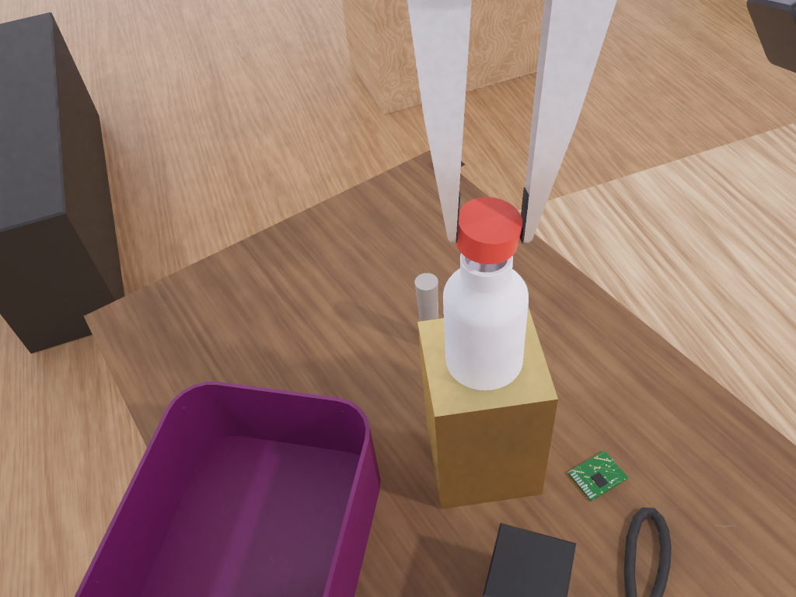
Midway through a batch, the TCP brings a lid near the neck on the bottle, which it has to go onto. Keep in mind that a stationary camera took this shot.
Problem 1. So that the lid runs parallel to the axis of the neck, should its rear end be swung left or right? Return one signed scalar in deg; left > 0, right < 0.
6
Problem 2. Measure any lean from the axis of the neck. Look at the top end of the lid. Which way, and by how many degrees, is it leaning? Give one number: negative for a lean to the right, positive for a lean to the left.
-6°
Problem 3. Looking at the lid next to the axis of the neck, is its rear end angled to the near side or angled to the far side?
near side
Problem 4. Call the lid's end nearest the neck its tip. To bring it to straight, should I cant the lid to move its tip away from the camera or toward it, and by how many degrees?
Tip toward the camera, 3°
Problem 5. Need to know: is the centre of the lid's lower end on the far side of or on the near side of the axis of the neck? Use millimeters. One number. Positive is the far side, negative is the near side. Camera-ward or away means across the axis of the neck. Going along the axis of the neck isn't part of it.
1
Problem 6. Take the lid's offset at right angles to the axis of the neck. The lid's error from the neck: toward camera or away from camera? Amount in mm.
Away from camera, 1 mm.
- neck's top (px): (486, 256)
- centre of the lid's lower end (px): (486, 240)
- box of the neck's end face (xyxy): [461, 239, 511, 275]
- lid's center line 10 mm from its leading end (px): (488, 225)
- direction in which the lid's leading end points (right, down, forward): [-0.02, 0.61, 0.79]
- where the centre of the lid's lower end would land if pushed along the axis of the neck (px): (485, 254)
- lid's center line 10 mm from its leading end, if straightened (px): (486, 224)
